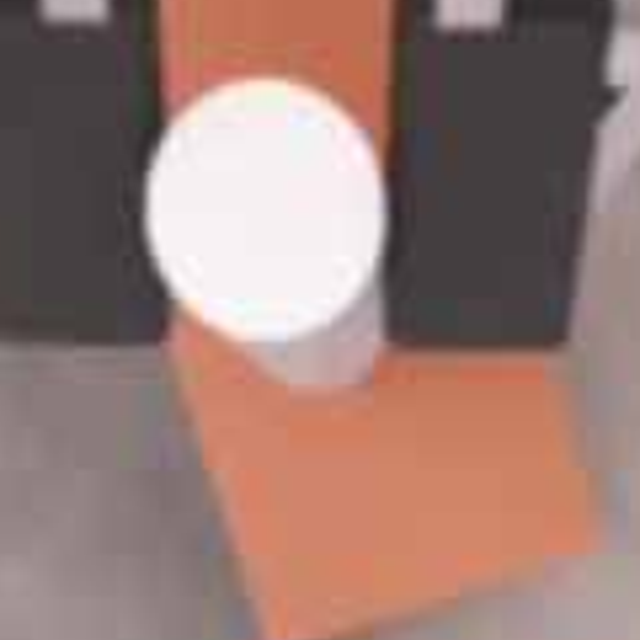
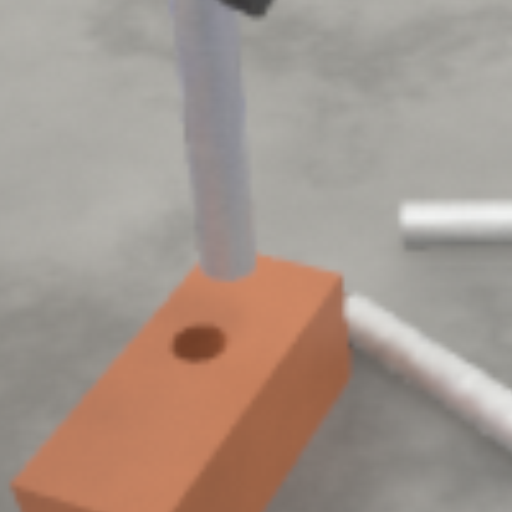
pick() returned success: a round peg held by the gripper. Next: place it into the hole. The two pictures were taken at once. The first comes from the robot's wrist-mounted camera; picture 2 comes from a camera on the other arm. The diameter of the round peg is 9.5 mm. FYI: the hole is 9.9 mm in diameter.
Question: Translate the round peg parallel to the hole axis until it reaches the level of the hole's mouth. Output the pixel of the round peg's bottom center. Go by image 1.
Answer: (314, 340)
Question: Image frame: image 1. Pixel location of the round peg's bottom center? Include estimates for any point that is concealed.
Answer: (315, 317)
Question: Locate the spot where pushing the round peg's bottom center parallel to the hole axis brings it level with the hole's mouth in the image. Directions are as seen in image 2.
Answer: (240, 329)
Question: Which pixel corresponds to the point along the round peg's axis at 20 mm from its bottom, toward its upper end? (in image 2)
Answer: (218, 160)
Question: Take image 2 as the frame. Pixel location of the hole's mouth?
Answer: (199, 343)
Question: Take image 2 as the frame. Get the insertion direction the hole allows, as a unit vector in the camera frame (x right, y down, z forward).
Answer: [0.03, 0.69, 0.73]
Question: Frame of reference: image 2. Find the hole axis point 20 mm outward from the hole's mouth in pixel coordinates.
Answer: (180, 250)
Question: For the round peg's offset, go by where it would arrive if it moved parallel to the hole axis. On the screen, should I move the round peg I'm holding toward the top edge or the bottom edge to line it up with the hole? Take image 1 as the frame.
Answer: top
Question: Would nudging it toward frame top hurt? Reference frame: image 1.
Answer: No
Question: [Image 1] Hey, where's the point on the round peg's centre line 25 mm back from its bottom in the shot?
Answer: (301, 287)
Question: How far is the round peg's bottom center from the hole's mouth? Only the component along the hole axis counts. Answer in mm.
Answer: 14.4 mm
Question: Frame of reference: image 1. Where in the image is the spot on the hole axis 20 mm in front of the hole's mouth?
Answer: (360, 190)
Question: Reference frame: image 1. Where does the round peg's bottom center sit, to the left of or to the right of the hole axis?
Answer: left
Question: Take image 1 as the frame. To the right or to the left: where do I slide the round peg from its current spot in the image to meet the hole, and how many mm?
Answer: To the right, 2.9 mm
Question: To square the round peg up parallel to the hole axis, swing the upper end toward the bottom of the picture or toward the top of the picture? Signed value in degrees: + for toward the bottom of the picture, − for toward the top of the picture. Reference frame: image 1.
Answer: -3
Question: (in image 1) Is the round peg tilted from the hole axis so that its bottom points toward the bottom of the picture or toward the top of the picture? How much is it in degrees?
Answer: up, 3 deg
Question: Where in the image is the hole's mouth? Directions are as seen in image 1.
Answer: (353, 237)
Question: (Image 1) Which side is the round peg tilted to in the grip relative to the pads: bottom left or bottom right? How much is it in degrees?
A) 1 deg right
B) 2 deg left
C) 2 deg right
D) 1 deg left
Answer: C
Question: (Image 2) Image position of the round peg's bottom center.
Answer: (228, 263)
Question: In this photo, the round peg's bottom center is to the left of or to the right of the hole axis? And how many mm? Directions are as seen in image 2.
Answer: right, 7.4 mm
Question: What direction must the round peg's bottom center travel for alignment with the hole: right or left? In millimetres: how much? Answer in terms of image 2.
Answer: left, 7.4 mm
